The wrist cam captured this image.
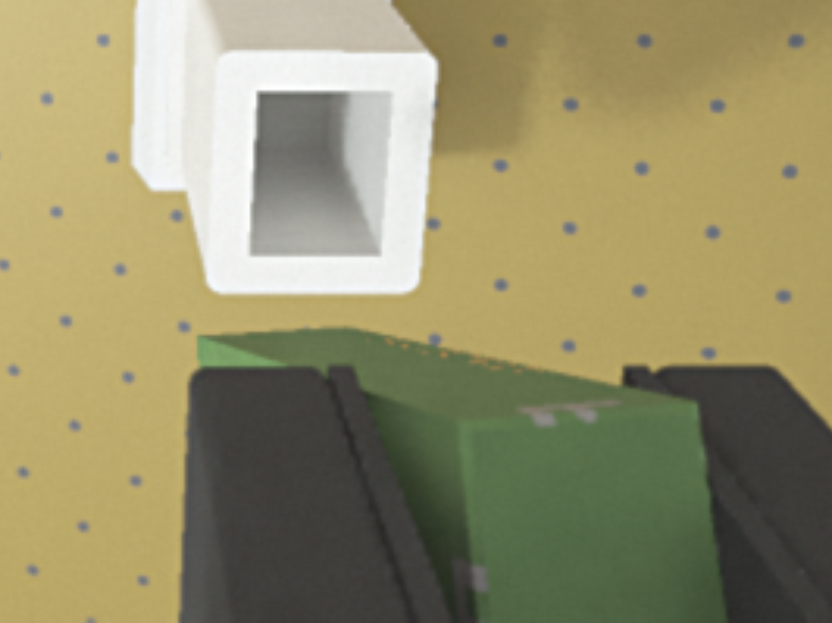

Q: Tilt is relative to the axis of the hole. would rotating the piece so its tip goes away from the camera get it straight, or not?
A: no
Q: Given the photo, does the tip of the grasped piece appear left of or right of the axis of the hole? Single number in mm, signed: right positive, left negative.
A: -12.8
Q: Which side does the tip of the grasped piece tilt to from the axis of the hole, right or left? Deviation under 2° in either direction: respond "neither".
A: left
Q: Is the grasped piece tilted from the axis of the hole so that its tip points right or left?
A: left
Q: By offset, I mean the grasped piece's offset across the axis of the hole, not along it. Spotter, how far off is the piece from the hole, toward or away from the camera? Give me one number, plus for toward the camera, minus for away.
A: -2.0 mm
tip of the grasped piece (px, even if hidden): (279, 446)
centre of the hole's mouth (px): (319, 175)
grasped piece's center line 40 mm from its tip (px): (519, 568)
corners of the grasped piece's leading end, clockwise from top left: (200, 340), (340, 331), (359, 554), (214, 569)
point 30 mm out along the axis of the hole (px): (387, 325)
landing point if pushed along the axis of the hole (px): (220, 225)
